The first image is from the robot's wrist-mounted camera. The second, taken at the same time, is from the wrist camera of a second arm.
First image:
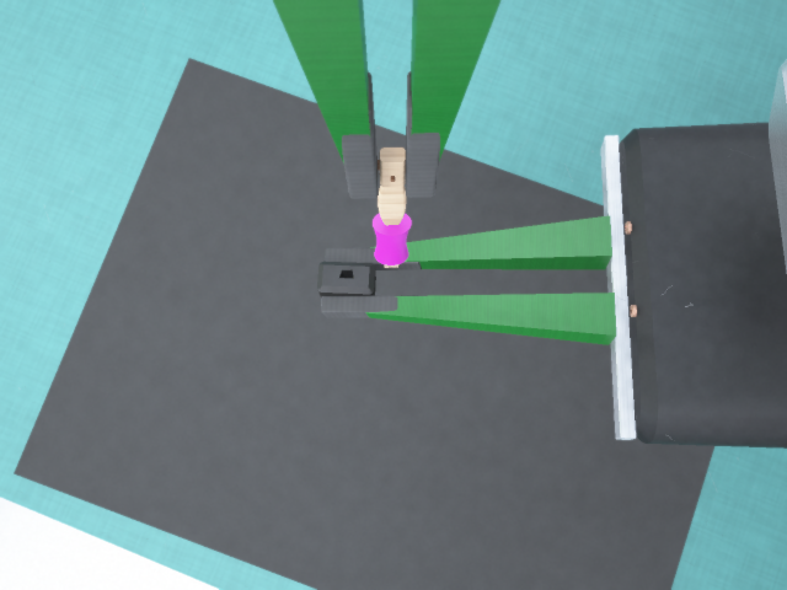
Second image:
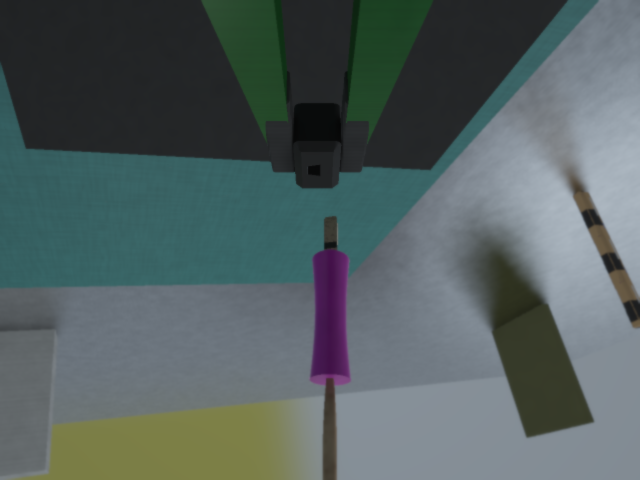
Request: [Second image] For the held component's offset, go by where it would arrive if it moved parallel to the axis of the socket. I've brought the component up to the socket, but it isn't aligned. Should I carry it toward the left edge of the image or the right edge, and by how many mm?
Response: The left edge, 5 mm
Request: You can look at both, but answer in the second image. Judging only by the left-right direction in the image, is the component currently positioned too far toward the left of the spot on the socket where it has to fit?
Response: No
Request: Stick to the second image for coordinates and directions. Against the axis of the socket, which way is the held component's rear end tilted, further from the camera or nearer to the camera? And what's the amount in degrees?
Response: 0 deg
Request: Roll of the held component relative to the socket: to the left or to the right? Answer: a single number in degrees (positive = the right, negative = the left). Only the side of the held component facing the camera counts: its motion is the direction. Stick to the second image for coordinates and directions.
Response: -4
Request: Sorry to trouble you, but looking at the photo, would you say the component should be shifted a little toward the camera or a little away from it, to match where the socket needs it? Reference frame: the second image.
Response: away
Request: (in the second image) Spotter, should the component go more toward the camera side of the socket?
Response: No
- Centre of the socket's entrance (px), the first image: [346, 273]
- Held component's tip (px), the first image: [391, 264]
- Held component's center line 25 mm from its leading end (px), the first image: [391, 239]
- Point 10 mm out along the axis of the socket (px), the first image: [345, 266]
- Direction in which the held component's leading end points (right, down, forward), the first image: [0.00, 0.28, 0.96]
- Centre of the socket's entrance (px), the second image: [313, 170]
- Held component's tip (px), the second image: [330, 220]
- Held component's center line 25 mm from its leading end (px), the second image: [330, 316]
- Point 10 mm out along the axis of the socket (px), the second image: [313, 198]
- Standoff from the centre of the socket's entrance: 28 mm
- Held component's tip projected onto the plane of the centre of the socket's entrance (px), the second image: [329, 130]
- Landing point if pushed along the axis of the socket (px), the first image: [391, 285]
